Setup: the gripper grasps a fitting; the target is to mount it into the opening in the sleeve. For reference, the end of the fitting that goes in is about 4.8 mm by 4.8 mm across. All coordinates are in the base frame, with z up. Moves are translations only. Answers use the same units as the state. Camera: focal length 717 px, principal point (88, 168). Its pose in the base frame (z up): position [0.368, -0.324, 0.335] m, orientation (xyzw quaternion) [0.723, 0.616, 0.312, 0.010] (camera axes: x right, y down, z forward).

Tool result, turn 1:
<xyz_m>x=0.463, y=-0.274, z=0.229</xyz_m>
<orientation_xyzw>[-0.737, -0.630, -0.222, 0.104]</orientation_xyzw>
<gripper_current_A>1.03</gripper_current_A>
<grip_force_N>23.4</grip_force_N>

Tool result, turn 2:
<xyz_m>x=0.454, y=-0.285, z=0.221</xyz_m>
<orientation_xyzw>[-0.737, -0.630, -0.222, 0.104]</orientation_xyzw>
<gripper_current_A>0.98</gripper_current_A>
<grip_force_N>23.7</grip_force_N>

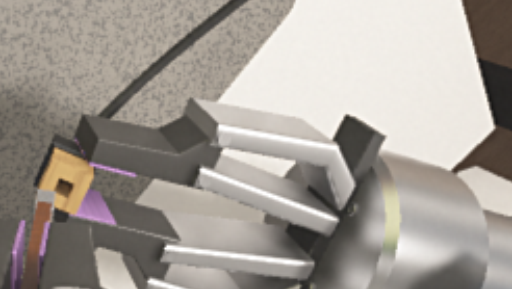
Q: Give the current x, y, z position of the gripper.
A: x=0.454, y=-0.285, z=0.221

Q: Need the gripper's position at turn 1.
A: x=0.463, y=-0.274, z=0.229

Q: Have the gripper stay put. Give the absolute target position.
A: x=0.454, y=-0.285, z=0.221

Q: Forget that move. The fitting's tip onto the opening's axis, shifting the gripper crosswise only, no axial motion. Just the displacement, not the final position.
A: x=0.007, y=0.002, z=0.002
